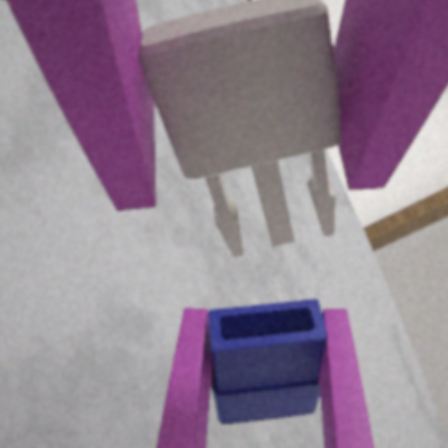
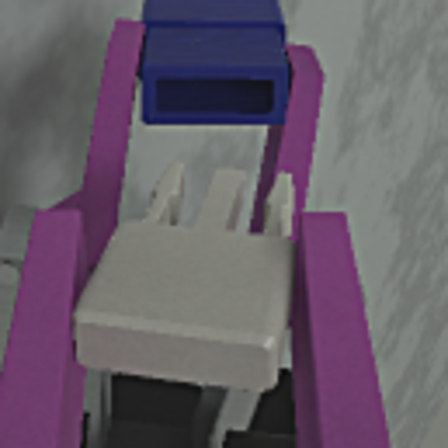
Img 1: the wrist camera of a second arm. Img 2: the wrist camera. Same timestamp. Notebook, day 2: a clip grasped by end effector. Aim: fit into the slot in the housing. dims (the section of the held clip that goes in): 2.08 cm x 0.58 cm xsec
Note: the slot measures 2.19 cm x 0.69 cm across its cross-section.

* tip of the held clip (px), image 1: [281, 234]
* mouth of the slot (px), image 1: [267, 323]
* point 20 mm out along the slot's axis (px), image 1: [268, 267]
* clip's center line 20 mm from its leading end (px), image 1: [260, 148]
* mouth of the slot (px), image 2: [214, 96]
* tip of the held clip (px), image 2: [230, 184]
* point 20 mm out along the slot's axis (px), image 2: [216, 145]
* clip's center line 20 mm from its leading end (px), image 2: [206, 254]
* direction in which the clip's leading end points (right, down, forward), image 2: [0.18, -0.36, 0.91]
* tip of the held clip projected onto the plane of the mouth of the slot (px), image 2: [225, 103]
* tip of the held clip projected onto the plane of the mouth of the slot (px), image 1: [276, 327]
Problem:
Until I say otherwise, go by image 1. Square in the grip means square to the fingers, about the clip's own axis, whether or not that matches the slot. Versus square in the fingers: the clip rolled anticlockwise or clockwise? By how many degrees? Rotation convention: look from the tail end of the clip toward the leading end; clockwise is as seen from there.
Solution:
0.0°
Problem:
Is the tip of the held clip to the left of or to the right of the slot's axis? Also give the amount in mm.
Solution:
2.2 mm right
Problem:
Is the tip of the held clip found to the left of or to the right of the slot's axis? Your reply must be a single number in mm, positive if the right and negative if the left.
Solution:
2.2
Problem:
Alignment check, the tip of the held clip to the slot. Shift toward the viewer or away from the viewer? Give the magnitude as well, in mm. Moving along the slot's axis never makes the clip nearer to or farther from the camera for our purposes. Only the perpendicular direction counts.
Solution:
1.0 mm away
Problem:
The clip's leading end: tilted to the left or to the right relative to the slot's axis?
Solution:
right
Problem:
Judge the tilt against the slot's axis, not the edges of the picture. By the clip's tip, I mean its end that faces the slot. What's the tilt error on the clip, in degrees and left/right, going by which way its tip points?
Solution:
11.1° right
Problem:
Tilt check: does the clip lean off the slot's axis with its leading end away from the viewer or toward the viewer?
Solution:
away
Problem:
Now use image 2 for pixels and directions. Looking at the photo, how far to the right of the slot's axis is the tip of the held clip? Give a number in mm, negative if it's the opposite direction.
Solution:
1.9
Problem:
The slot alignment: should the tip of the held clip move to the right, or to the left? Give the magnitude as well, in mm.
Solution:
1.9 mm left
